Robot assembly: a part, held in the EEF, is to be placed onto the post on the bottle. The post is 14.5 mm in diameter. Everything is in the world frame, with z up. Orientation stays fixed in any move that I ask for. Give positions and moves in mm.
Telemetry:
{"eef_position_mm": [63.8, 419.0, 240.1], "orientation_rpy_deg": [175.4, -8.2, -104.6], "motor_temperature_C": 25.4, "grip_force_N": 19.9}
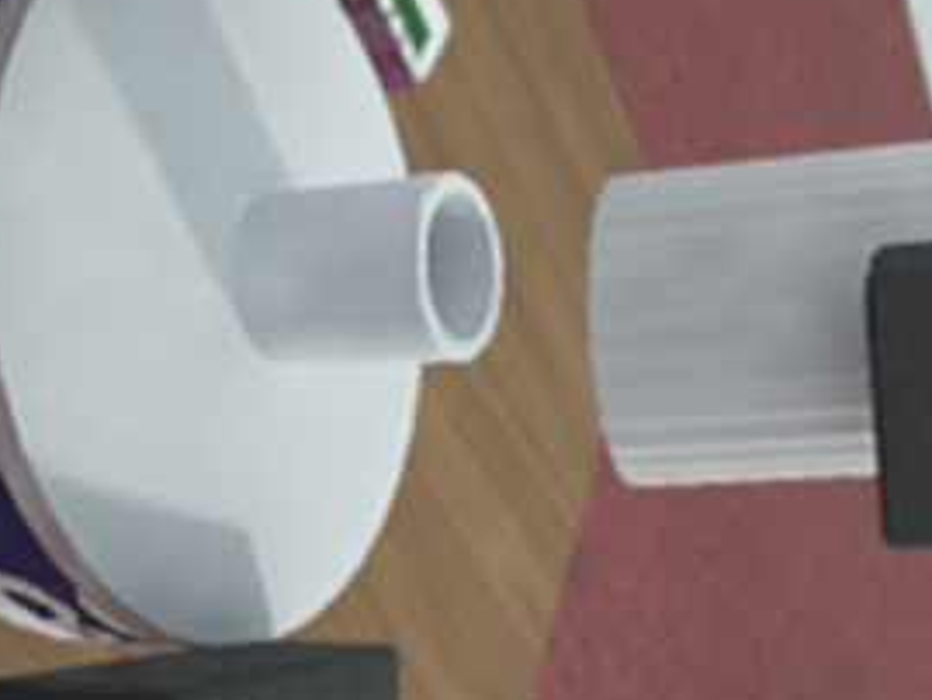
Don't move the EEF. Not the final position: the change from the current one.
[0.0, 0.0, 0.0]
